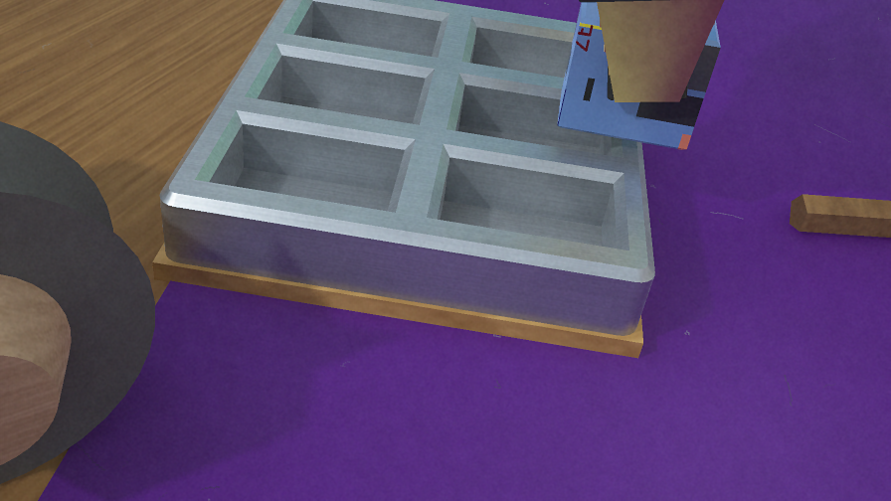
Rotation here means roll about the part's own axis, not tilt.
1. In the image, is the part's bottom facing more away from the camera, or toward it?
Away
